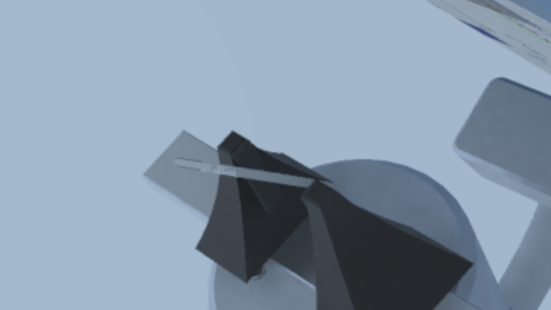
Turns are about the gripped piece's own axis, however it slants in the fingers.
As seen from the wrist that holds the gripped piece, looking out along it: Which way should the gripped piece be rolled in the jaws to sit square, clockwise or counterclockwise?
Counterclockwise
